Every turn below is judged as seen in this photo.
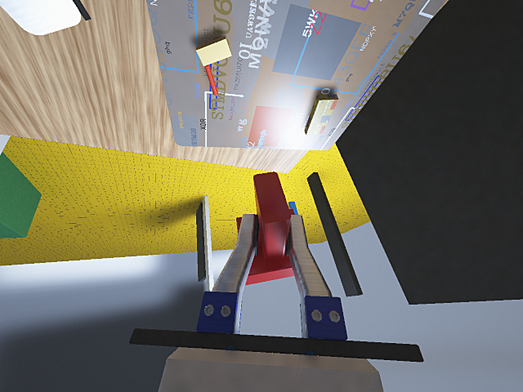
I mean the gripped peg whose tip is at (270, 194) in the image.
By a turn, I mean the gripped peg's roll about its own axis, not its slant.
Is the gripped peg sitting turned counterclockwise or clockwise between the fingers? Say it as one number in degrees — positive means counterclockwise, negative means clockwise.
13
